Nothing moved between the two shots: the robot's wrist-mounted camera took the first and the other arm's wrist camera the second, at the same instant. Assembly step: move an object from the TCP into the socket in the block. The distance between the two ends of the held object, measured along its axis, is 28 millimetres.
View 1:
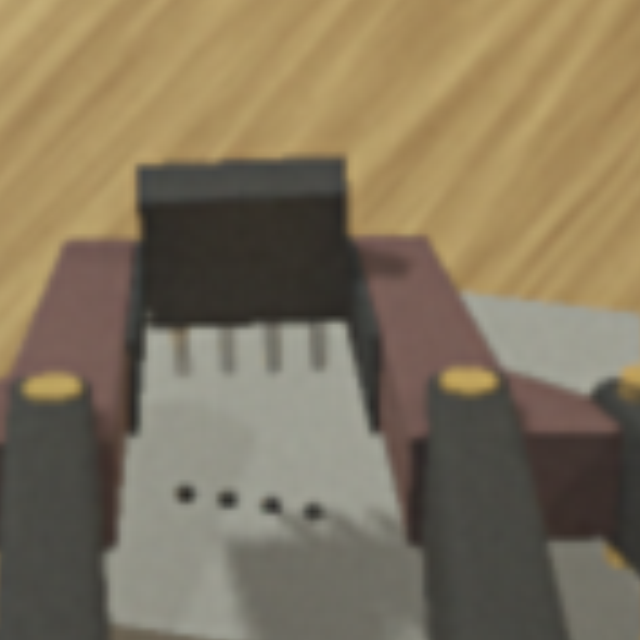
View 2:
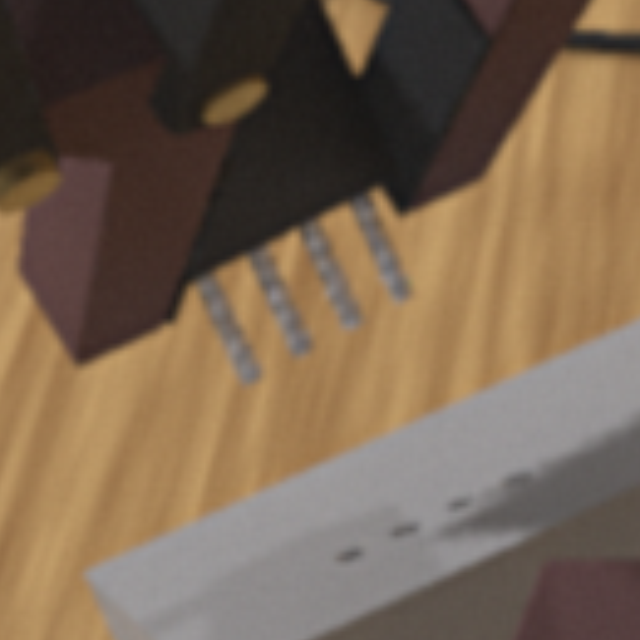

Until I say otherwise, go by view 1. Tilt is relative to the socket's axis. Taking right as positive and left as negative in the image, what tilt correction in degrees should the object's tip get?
-2.3°
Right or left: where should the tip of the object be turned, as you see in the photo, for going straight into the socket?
left
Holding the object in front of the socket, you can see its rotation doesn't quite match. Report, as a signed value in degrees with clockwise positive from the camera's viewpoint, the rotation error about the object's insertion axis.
-10.9 degrees
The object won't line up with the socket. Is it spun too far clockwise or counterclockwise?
It's spun 10.9° too far counterclockwise.
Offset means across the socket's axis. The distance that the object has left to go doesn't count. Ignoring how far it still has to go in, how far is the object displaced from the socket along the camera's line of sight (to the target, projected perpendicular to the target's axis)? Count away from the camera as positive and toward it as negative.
+6.9 mm
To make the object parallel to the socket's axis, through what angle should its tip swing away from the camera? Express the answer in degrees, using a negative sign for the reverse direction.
0.2
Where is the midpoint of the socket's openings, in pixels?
(250, 502)
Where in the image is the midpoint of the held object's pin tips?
(250, 368)
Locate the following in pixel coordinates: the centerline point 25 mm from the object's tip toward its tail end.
(243, 202)
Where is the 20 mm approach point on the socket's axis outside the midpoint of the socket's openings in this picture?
(252, 389)
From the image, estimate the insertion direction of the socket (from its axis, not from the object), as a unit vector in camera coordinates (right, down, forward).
[0.03, 0.71, 0.70]
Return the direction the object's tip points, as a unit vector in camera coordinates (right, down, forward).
[0.07, 0.72, 0.69]
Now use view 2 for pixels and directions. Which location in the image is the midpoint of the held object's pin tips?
(329, 338)
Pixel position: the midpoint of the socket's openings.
(436, 514)
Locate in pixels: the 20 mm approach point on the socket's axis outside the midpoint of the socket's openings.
(343, 290)
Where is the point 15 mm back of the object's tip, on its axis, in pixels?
(252, 172)
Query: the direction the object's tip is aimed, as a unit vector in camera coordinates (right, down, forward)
[0.38, 0.88, 0.30]
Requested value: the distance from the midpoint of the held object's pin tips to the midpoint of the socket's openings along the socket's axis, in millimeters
15.7 mm
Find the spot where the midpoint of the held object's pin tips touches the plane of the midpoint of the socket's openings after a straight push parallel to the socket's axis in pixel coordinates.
(401, 510)
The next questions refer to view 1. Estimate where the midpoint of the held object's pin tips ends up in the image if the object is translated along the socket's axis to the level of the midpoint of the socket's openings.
(249, 456)
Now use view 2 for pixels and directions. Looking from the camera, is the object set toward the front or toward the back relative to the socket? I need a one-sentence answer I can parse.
It is set toward the back.
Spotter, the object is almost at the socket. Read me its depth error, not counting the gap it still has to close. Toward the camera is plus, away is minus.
-6.4 mm
